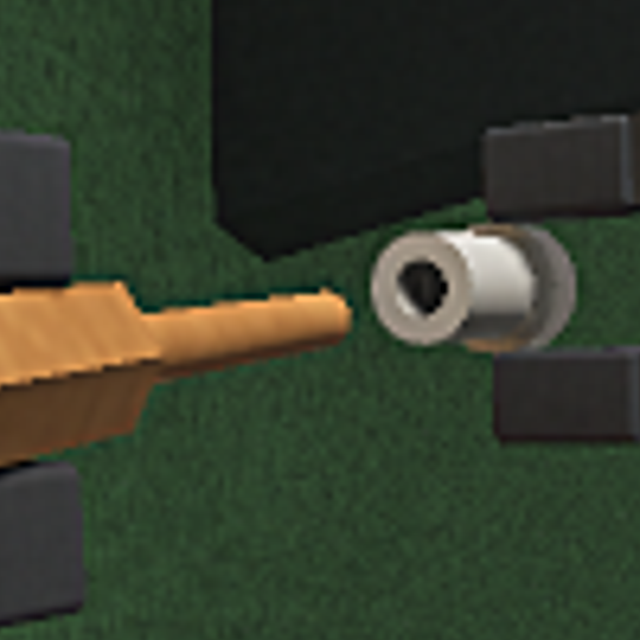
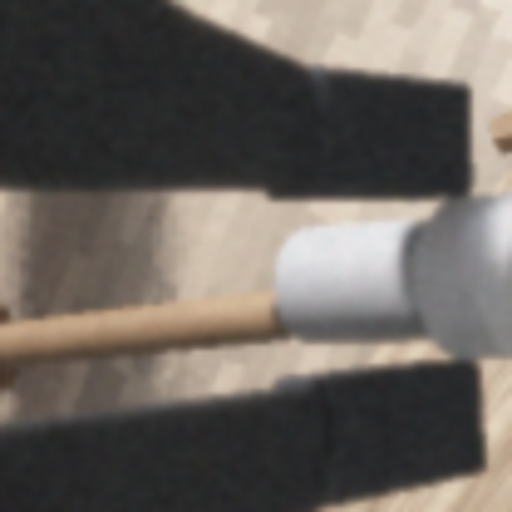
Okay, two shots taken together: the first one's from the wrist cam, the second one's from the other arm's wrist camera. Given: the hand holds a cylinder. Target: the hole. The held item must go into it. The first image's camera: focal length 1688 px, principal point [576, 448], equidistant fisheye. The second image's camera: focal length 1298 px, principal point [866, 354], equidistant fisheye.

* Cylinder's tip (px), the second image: [286, 315]
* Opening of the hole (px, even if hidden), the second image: [313, 286]

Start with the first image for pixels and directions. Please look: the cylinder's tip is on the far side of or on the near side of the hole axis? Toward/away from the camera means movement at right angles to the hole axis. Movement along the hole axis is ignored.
Far side

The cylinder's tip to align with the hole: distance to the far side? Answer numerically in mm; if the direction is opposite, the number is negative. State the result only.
-5.5
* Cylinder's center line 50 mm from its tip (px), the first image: [29, 369]
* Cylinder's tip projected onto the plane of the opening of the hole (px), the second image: [353, 312]

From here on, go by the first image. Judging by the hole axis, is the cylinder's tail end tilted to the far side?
No

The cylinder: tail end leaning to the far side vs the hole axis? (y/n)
No
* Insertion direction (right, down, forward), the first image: [0.37, -0.09, 0.93]
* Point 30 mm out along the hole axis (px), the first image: [245, 289]
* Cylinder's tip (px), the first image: [324, 320]
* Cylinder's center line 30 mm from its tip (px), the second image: [65, 339]

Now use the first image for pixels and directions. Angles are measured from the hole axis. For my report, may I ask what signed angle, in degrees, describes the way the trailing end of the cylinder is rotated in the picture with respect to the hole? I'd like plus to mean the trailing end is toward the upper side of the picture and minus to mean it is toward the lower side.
-2°

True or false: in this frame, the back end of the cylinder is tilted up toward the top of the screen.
False
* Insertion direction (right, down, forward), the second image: [0.96, -0.01, -0.28]
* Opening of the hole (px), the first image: [421, 288]

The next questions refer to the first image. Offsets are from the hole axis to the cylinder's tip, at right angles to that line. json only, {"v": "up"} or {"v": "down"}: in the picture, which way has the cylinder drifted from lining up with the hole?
{"v": "down"}

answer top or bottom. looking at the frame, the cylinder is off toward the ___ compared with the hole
bottom
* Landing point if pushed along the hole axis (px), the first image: [369, 318]
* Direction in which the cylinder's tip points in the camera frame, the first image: [0.23, -0.13, 0.96]

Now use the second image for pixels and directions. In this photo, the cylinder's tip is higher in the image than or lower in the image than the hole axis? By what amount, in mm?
Lower, 2.5 mm

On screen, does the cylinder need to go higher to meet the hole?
Yes

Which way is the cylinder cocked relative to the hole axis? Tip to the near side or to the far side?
Far side

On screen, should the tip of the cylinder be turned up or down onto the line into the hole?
down

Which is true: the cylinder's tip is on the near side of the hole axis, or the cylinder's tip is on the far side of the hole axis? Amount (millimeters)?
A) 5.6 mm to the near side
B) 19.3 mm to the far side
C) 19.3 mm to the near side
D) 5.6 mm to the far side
D

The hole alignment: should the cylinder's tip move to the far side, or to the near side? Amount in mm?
Near side, 5.6 mm
